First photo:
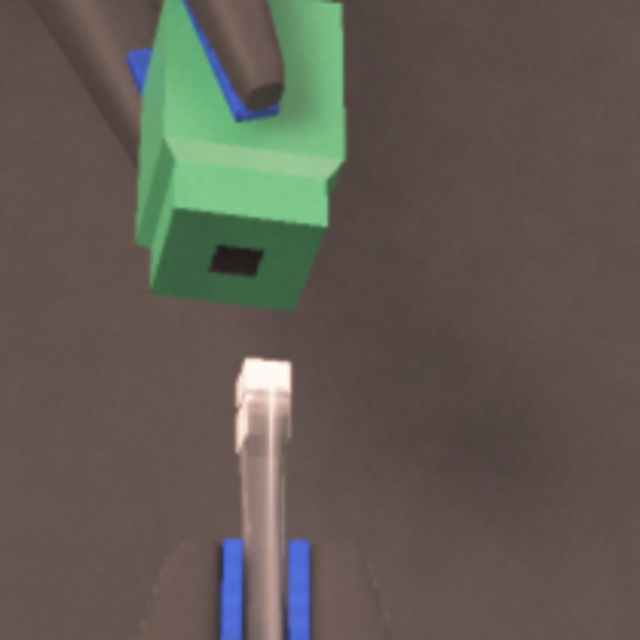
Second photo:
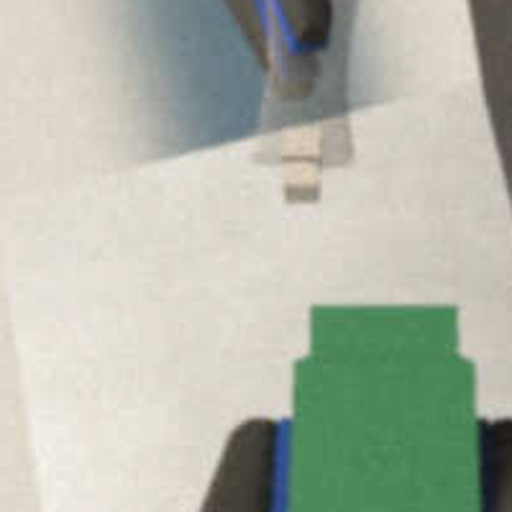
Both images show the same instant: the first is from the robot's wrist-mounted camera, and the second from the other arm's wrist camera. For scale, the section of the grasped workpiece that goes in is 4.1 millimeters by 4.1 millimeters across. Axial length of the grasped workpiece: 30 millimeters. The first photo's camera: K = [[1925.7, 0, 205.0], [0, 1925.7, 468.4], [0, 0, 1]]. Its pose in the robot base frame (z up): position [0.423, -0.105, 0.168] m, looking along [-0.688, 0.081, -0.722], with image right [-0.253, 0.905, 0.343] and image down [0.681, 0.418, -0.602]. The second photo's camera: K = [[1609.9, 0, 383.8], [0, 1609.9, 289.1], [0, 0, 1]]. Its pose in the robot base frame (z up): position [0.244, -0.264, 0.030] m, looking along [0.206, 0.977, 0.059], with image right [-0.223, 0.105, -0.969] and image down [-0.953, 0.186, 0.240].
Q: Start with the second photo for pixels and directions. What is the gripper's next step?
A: Move the grasped workpiece 9 mm to the right and 1 mm toward the viewer. Then slide it straight in.

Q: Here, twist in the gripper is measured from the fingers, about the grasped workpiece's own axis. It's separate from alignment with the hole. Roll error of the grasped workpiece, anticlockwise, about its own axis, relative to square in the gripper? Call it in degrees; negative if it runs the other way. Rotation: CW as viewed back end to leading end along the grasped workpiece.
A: -11
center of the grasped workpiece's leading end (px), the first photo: (263, 371)
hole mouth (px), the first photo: (235, 261)
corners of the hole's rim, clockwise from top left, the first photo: (217, 245), (263, 251), (253, 277), (209, 271)
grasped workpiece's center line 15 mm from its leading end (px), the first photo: (263, 518)
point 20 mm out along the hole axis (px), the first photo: (233, 433)
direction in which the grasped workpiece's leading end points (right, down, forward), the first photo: [0.01, -0.89, 0.46]
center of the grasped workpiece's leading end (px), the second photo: (300, 194)
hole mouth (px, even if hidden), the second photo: (384, 338)
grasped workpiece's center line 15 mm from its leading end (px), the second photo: (306, 87)
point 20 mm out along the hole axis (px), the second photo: (384, 180)
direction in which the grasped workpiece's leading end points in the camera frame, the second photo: [-0.02, 0.87, -0.49]
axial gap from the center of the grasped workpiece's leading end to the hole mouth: 19 mm
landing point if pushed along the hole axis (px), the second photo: (296, 342)
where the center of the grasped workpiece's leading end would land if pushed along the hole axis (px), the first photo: (264, 206)

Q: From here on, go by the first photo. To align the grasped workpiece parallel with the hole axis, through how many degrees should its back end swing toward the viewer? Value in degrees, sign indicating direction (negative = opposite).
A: 1
